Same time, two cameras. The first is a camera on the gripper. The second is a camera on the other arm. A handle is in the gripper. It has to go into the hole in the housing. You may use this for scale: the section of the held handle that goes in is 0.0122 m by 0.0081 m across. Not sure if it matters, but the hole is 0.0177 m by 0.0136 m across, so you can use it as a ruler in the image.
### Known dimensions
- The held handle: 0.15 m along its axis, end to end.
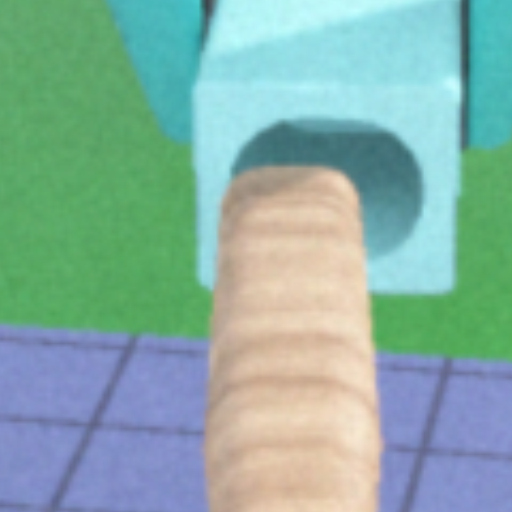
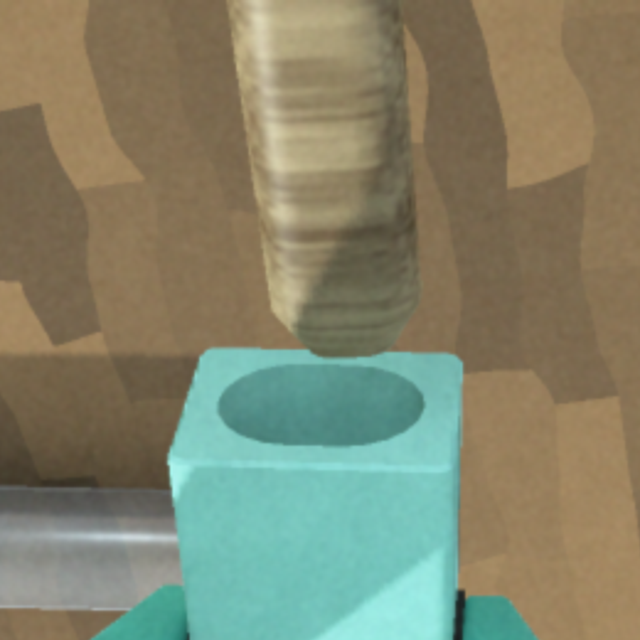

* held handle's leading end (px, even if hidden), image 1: [289, 200]
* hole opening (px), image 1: [326, 192]
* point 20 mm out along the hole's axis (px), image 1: [316, 277]
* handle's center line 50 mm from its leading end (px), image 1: [291, 389]
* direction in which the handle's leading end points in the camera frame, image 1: [-0.03, -0.49, 0.87]
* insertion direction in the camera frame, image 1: [0.03, -0.56, 0.83]
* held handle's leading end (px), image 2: [350, 340]
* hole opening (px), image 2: [321, 403]
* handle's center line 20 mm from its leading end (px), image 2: [325, 105]
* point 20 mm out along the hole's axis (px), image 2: [310, 175]
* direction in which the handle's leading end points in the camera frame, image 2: [0.07, 0.68, 0.73]
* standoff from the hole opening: 7 mm
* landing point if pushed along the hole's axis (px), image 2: [353, 415]
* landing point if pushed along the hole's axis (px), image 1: [293, 172]

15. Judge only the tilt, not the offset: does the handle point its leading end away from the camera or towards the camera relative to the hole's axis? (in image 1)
away

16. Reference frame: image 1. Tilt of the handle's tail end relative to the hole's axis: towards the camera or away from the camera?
towards

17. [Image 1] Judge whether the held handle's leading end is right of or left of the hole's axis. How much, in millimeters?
left, 3 mm

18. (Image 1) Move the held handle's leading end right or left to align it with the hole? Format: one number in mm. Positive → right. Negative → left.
3

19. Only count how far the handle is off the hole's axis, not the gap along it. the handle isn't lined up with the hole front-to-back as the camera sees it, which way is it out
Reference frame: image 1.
forward, toward the camera

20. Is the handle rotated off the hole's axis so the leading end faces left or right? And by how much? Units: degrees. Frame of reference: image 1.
left, 2.5°

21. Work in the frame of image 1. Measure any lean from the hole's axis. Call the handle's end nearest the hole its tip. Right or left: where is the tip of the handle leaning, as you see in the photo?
left
